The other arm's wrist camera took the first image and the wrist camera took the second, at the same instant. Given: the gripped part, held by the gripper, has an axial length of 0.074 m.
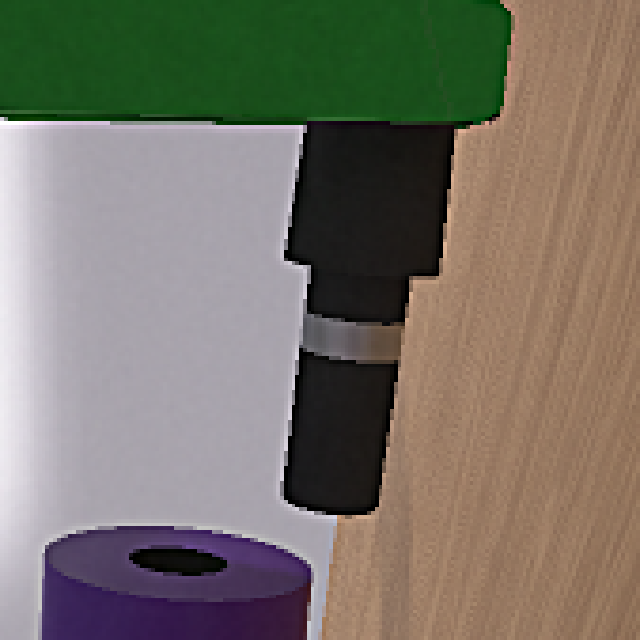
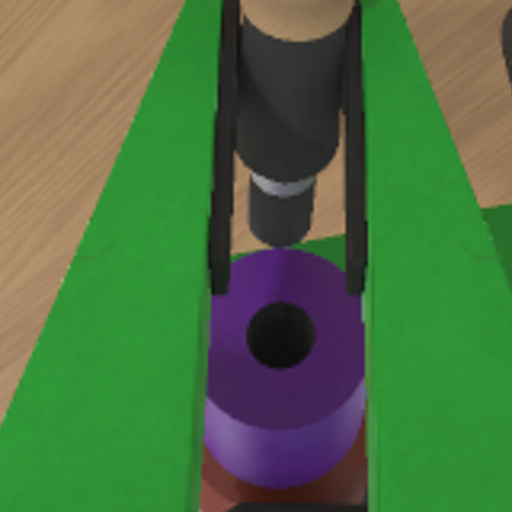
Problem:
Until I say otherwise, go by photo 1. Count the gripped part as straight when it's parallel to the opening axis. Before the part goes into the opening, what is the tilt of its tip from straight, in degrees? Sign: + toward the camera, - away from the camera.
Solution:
-2.1°
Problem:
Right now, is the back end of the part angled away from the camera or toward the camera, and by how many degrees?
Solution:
Toward the camera, 2.1 degrees
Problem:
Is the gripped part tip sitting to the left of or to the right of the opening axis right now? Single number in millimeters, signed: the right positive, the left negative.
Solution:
7.9
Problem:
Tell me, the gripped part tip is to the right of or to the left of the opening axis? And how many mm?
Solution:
Right, 7.9 mm
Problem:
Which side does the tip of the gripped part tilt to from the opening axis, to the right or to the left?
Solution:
Left
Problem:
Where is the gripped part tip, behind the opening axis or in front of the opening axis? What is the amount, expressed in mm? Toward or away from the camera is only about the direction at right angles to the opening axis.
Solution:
In front, 0.2 mm
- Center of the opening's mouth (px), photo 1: (178, 560)
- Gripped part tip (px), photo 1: (329, 502)
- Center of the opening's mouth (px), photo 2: (280, 334)
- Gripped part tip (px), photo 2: (279, 219)
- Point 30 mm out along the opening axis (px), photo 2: (282, 138)
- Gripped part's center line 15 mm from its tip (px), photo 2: (287, 116)
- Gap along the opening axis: 4.1 mm
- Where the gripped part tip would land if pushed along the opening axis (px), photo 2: (279, 242)
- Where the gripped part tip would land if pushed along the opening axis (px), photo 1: (321, 574)
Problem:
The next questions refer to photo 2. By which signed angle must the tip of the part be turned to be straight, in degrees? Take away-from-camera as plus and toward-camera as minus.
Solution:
+1.7°
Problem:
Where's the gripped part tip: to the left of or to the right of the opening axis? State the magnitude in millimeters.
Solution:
Left, 0.1 mm
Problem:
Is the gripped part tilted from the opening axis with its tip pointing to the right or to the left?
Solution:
Left
